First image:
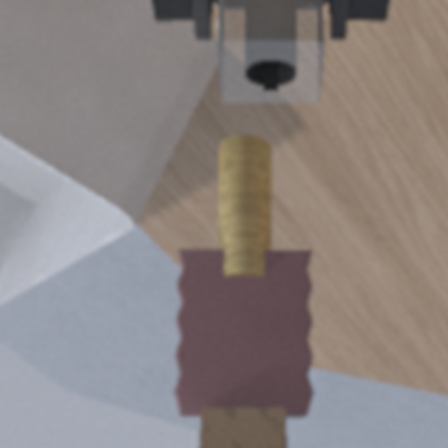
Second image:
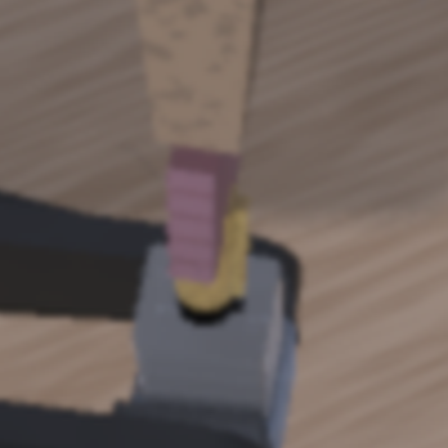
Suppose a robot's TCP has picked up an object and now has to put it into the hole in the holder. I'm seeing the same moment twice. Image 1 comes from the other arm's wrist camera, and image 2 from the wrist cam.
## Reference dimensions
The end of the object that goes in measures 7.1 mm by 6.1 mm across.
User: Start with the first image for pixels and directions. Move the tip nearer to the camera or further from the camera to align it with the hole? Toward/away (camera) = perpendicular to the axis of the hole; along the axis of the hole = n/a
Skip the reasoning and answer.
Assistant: Nearer
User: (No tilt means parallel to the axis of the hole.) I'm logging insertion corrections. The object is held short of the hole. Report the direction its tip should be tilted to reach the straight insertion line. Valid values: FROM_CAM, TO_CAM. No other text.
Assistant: FROM_CAM
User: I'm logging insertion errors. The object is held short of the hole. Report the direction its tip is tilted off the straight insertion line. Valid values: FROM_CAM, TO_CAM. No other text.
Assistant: TO_CAM
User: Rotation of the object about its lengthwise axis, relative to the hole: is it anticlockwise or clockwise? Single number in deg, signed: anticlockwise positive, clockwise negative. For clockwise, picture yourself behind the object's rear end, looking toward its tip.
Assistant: -0.8
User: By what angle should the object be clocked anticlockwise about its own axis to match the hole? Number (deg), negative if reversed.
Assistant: 0.8
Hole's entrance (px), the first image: (270, 73)
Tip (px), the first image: (245, 145)
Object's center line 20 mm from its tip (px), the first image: (244, 310)
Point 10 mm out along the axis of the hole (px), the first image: (270, 147)
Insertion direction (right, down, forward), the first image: [0.00, -0.91, 0.42]
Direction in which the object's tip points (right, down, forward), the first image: [0.00, -0.93, 0.36]
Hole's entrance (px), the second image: (206, 301)
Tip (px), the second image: (205, 283)
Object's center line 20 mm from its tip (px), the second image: (205, 177)
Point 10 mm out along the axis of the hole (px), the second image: (201, 253)
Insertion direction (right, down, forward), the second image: [0.05, 0.49, 0.87]
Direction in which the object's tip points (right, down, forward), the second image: [-0.01, 0.49, 0.87]
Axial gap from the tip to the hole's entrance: 9.3 mm
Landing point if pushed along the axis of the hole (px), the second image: (209, 326)
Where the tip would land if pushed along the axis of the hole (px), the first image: (246, 77)
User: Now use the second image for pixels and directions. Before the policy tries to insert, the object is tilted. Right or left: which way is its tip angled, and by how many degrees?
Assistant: Left, 3.1 degrees
